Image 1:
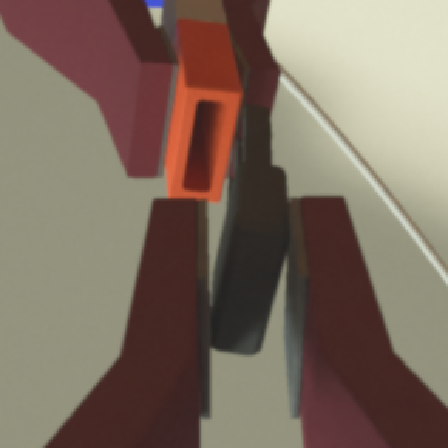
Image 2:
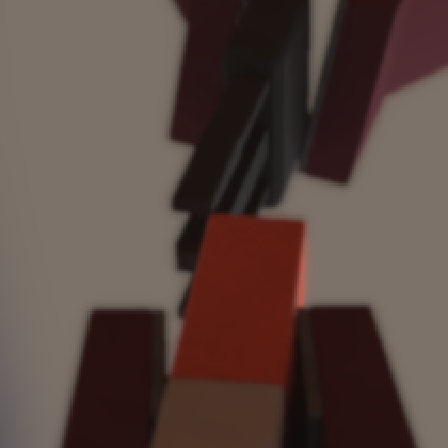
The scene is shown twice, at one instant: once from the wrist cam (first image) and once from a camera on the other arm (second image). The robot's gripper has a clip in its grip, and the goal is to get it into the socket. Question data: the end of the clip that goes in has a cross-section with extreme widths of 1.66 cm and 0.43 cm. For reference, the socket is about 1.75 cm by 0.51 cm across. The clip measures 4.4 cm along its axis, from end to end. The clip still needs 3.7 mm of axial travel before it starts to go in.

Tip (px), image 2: [194, 263]
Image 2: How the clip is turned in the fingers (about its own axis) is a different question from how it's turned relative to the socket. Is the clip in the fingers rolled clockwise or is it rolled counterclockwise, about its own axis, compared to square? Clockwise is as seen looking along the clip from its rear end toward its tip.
Clockwise
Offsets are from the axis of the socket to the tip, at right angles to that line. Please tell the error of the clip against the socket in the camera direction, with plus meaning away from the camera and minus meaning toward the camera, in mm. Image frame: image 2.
-1.7 mm
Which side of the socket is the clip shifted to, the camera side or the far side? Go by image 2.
The camera side, 1.7 mm.
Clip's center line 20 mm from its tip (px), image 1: [248, 204]
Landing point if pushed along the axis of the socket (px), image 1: [246, 136]
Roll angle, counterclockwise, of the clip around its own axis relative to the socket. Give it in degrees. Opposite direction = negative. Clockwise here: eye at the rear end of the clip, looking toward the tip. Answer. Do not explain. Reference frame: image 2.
-1
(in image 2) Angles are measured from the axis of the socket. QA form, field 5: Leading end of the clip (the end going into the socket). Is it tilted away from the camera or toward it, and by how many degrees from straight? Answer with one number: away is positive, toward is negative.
5°
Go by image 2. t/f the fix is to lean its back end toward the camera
false
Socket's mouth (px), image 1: [203, 147]
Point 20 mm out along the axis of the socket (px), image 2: [272, 214]
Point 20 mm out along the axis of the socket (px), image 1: [213, 213]
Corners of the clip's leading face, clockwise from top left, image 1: [244, 102], [270, 107], [251, 189], [227, 185]
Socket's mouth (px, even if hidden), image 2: [255, 311]
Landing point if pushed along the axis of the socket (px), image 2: [189, 281]
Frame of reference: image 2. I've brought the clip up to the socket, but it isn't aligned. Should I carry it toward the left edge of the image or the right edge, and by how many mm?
The right edge, 7.2 mm
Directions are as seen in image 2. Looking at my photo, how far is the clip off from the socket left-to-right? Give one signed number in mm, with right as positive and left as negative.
-7.2 mm
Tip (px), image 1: [248, 147]
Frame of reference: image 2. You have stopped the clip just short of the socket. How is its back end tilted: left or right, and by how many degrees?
Right, 6°
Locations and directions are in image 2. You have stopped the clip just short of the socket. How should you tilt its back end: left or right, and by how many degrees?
Left, 6°
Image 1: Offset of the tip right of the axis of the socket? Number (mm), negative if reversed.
7.3
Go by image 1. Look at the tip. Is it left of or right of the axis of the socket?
Right
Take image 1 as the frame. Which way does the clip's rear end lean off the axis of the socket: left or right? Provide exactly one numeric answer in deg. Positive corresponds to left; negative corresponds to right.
5
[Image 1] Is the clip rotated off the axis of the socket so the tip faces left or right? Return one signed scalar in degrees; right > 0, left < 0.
5
